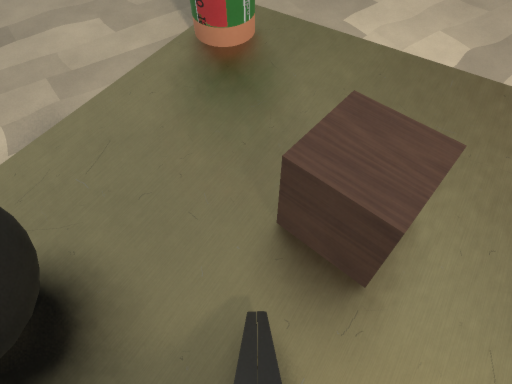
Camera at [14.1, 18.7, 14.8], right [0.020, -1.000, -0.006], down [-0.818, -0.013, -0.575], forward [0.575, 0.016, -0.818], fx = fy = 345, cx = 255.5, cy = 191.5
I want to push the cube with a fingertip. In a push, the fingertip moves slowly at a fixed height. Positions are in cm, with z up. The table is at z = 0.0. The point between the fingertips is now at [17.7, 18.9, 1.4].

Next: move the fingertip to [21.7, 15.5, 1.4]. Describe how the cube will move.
It slides along with almost no turn.
